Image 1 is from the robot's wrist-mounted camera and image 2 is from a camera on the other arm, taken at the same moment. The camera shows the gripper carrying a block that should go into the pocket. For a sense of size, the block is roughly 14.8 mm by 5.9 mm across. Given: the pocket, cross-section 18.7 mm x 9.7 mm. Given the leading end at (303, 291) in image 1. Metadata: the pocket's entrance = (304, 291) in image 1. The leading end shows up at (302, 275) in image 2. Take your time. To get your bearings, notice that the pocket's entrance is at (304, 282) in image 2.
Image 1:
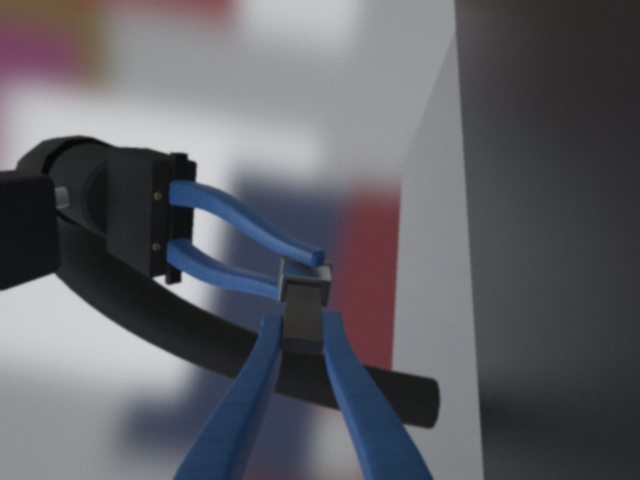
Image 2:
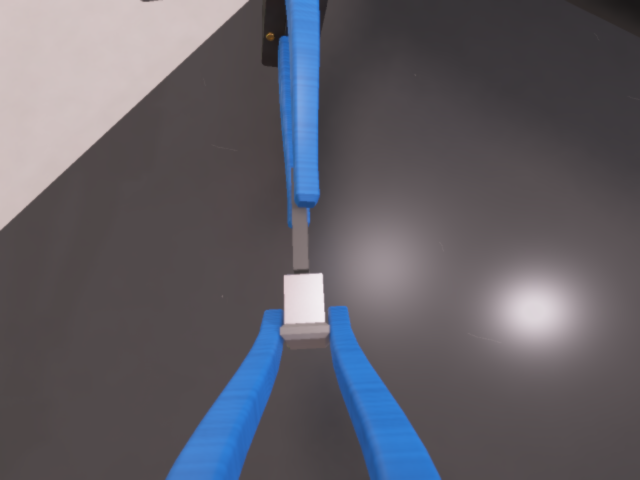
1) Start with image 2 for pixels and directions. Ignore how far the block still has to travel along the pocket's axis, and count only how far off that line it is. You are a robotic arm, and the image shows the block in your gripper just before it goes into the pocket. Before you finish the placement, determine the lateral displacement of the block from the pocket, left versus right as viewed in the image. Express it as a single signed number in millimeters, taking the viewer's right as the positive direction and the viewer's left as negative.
-0.9 mm

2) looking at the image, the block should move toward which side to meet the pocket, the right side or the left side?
the right side

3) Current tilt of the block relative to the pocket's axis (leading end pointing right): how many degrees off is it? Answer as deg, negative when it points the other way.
0.0

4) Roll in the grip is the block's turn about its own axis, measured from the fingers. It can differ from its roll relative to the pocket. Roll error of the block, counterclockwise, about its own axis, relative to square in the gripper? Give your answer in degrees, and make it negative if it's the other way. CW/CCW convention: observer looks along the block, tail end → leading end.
-11.7
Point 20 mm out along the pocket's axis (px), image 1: (304, 310)
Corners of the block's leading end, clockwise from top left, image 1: (288, 283), (319, 287), (318, 299), (286, 295)
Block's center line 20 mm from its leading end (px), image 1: (302, 311)
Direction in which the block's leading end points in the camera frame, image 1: [-0.03, -0.28, 0.96]
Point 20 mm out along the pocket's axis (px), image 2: (303, 236)
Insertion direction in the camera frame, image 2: [0.05, 0.92, -0.39]
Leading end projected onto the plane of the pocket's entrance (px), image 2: (302, 282)
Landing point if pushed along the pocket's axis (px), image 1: (303, 289)
